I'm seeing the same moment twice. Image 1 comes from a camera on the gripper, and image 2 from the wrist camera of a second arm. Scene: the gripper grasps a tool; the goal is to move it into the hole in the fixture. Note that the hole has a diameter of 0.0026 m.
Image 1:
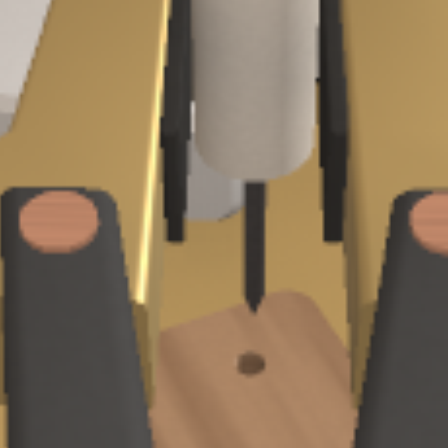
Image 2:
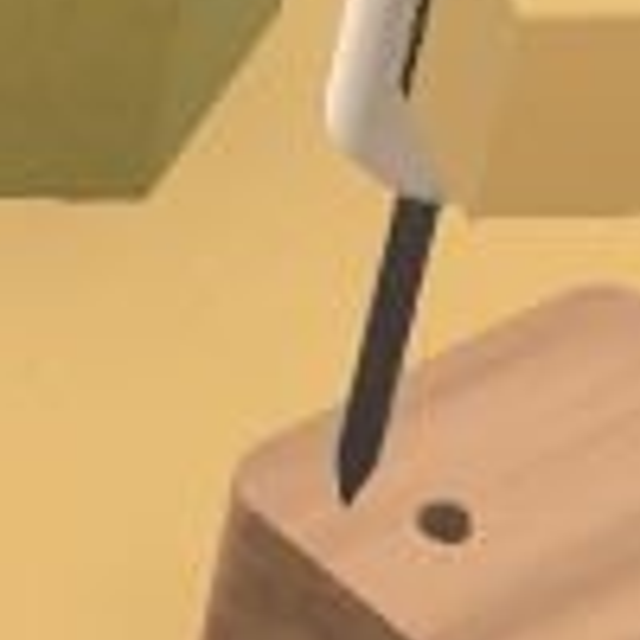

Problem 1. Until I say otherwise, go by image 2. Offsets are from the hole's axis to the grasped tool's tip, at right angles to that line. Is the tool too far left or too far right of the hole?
left

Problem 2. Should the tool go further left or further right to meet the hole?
right

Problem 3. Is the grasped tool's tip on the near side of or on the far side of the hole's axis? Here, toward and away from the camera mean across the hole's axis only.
near side

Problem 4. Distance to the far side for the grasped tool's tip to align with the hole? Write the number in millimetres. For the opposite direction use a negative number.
1.9

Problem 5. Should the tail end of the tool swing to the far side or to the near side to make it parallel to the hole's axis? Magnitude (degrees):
1° to the near side

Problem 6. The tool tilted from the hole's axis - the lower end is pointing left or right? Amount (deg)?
1° left
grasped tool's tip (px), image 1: [253, 313]
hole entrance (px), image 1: [249, 363]
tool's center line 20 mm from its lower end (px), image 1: [254, 161]
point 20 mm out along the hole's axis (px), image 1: [249, 211]
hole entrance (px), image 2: [447, 521]
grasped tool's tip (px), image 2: [345, 506]
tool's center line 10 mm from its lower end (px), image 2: [384, 342]
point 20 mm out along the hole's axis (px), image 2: [523, 189]
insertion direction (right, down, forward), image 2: [0.00, 0.76, 0.65]
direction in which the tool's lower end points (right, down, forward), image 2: [-0.01, 0.77, 0.64]
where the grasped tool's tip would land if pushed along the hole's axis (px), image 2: [340, 526]
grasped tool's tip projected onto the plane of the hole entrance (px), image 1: [253, 322]

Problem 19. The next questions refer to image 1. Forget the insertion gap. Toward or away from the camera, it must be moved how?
Toward the camera

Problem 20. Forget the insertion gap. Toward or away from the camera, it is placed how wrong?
Too far away from the camera
